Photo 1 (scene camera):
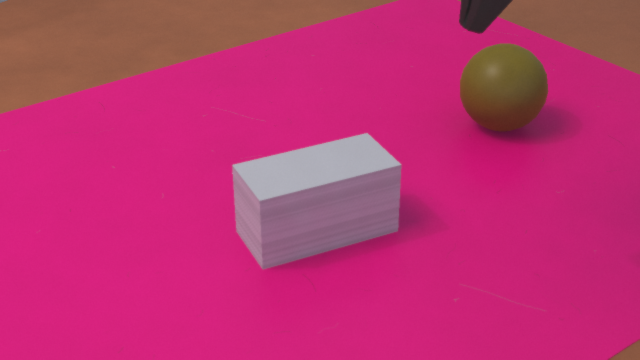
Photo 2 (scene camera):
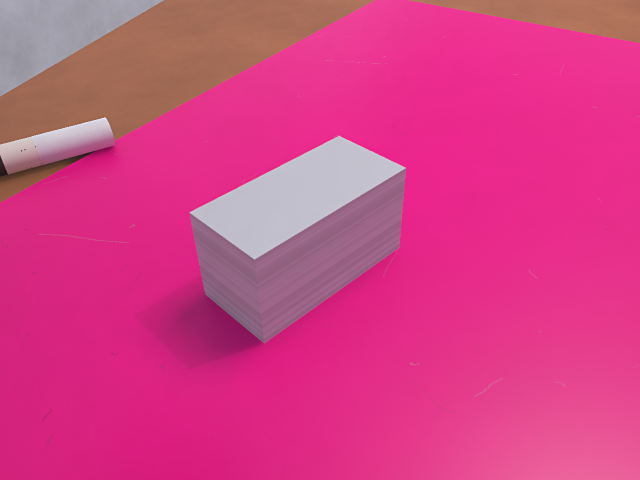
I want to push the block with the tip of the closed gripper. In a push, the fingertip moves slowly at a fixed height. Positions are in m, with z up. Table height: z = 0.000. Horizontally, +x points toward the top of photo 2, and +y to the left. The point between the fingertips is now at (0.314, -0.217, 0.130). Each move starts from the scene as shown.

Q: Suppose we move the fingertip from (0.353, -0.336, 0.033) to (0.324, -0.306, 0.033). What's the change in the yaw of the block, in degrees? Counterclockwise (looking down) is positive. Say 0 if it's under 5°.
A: 0

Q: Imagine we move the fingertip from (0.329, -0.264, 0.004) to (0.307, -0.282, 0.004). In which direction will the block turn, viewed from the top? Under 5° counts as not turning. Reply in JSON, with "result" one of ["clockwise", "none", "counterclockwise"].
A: {"result": "counterclockwise"}

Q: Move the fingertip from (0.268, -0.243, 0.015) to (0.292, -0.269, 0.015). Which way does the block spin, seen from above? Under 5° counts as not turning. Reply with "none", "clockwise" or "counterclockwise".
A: none
